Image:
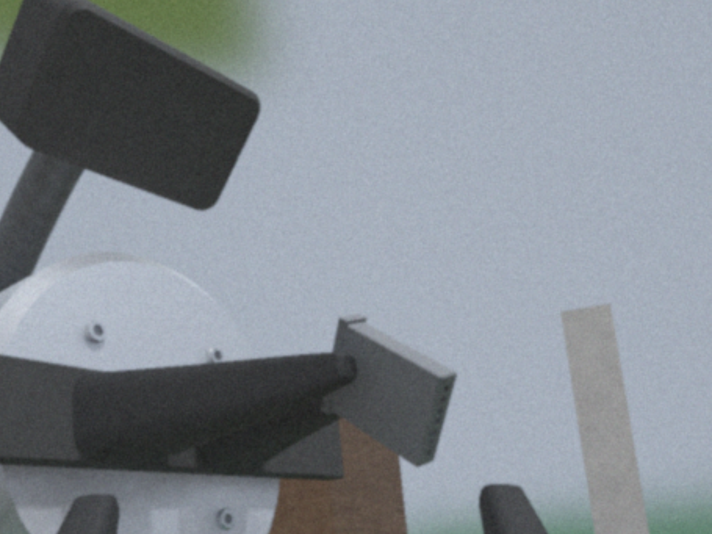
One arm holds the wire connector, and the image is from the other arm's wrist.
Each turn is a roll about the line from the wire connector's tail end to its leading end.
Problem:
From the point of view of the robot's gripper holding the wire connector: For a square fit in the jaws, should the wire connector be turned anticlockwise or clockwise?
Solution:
Anticlockwise
